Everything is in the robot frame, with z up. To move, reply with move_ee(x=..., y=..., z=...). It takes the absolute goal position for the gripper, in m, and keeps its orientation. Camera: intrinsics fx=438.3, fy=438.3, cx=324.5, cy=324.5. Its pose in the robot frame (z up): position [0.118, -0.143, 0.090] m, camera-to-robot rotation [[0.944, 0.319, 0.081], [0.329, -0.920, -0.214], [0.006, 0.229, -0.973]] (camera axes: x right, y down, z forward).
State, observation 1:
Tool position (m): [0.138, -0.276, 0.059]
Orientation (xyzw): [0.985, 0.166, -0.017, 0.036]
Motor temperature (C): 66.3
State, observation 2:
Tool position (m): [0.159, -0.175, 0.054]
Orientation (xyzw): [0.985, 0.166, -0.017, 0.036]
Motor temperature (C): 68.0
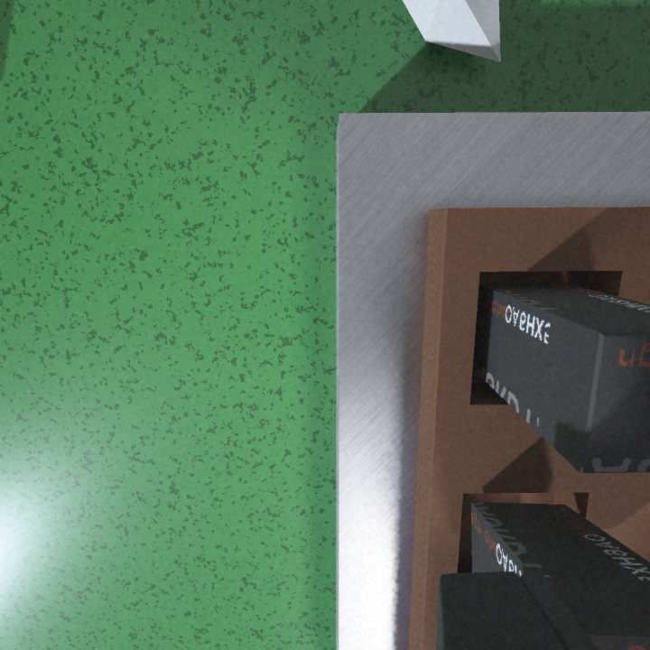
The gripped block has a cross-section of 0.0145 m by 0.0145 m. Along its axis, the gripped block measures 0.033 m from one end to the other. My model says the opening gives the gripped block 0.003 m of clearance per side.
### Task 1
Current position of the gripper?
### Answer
[0.159, -0.175, 0.054]
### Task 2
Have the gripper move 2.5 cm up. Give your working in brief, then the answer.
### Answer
Now at [0.159, -0.175, 0.054]
Move by [0.000, 0.000, 0.025]
x: 0.159 + 0.000 = 0.159
y: -0.175 + 0.000 = -0.175
z: 0.054 + 0.025 = 0.079
Final answer: move_ee(x=0.159, y=-0.175, z=0.079)
